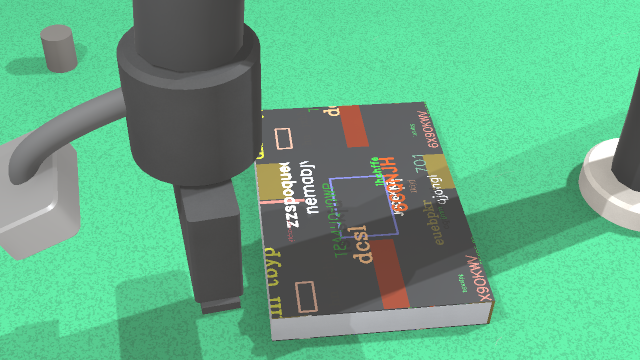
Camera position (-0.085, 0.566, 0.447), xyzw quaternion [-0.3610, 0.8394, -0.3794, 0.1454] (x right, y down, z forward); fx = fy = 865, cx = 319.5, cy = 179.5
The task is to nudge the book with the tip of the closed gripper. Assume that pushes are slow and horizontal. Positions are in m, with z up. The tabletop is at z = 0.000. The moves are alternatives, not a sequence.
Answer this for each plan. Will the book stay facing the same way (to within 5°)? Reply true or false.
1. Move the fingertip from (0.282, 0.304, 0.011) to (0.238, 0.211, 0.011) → false
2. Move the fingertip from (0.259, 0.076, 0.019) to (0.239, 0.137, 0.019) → true
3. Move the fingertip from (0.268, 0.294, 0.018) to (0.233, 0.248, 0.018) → true
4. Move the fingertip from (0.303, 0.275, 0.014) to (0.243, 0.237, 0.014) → true
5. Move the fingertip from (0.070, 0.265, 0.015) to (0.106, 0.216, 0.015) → false
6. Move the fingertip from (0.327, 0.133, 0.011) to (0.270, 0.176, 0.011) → true
